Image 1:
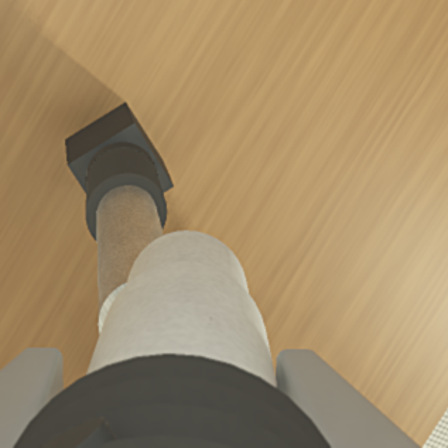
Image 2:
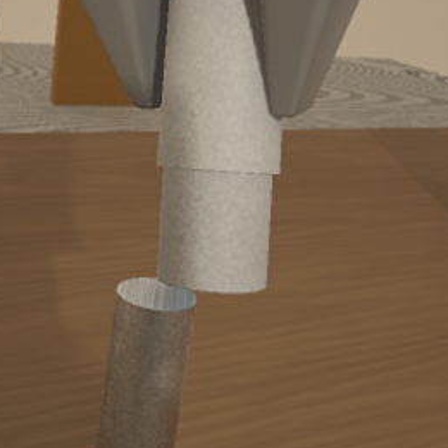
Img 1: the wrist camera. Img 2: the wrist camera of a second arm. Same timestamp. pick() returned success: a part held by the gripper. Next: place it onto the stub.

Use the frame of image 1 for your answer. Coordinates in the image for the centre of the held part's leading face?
(187, 290)

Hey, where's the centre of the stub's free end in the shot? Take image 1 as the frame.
(141, 320)

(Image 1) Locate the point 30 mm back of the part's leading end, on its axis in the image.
(180, 395)

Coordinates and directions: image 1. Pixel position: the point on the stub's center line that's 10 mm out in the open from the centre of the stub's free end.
(147, 358)

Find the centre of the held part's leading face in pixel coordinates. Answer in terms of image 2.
(210, 282)

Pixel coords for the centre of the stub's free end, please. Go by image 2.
(156, 293)

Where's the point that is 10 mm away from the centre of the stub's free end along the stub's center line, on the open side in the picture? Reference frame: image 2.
(165, 234)

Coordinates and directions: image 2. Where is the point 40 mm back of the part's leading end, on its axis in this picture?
(225, 39)

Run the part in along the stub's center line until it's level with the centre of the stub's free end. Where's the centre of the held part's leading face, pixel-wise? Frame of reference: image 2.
(208, 298)

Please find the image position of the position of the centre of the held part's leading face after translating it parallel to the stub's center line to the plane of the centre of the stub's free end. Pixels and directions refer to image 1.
(184, 282)

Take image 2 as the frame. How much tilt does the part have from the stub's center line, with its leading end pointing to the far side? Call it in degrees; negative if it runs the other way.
-10.7

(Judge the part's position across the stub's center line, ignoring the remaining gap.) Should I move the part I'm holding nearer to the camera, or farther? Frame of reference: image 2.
I should move it nearer.

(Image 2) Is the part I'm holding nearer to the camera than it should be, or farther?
It's farther than it should be.

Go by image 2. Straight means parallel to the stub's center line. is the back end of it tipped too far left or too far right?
left

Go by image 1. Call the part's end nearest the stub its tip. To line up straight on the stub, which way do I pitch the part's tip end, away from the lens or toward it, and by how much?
Toward the lens, 8.9°

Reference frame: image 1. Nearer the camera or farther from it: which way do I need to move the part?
Farther from it.
